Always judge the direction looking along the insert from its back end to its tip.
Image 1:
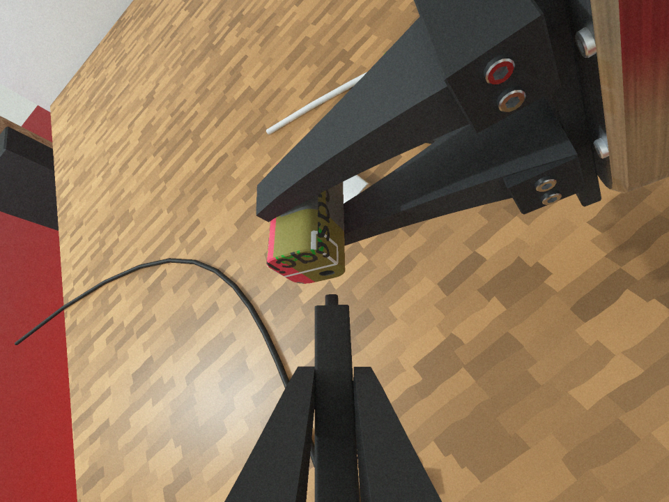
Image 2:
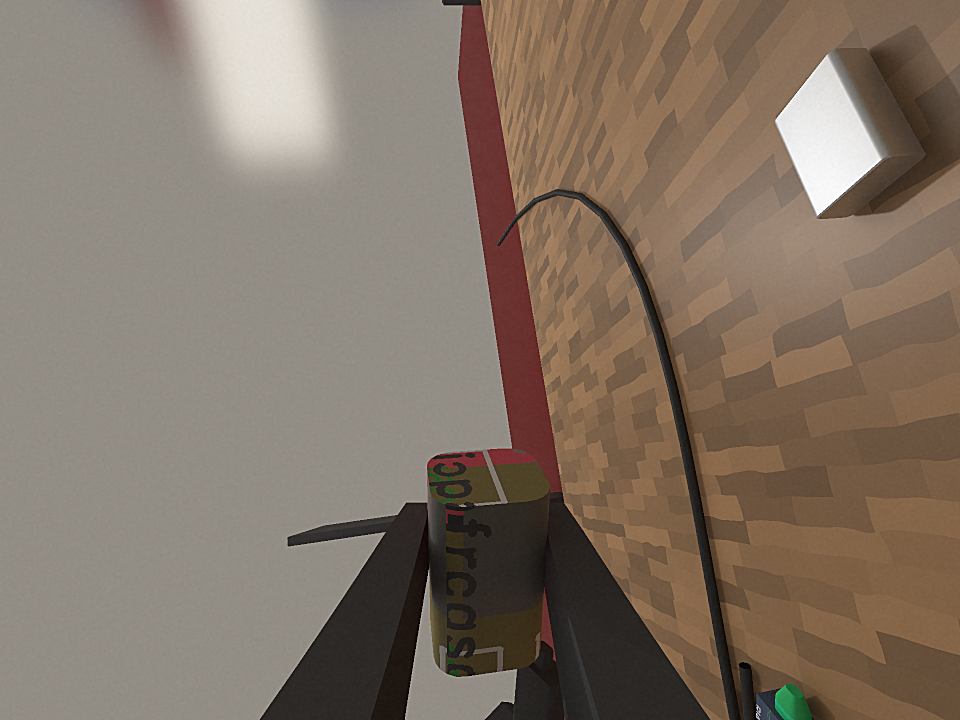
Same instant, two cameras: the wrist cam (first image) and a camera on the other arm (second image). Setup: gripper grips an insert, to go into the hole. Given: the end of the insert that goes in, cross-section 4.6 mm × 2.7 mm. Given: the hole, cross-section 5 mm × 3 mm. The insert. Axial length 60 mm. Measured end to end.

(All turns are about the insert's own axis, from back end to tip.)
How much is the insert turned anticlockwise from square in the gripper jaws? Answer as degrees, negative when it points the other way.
0

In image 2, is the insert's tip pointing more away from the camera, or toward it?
toward
